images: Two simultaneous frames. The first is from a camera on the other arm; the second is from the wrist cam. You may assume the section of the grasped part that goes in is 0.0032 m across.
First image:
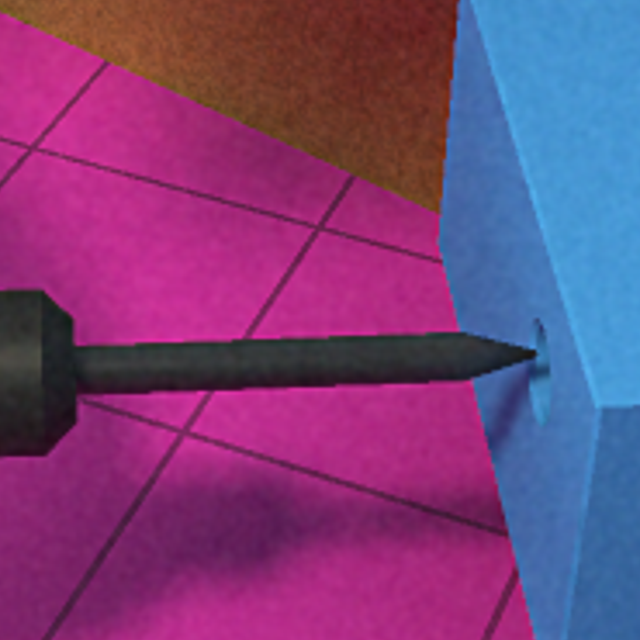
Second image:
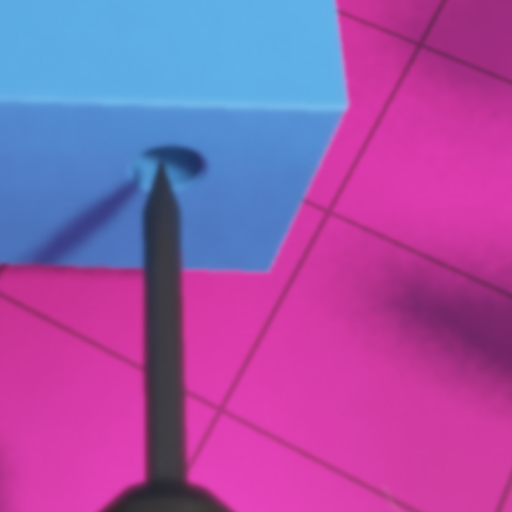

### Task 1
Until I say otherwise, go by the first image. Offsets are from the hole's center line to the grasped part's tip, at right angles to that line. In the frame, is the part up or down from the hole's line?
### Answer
It's up from the line in the frame.
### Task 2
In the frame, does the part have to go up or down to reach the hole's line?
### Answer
It has to go down in the frame.
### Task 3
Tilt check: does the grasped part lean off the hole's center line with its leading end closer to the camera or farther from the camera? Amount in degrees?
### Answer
0°
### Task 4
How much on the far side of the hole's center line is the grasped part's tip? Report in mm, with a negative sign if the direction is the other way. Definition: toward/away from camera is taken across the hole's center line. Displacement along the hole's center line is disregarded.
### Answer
-0.1
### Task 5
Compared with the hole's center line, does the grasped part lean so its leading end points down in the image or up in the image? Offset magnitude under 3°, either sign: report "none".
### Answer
none
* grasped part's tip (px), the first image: (536, 354)
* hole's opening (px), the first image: (539, 372)
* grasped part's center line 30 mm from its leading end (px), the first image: (67, 371)
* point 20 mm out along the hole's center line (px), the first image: (228, 386)
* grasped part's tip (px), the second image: (160, 164)
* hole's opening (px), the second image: (167, 169)
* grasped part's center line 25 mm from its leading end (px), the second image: (165, 436)
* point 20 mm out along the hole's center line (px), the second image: (173, 380)
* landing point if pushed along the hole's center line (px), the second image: (160, 163)
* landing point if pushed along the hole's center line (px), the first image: (538, 353)
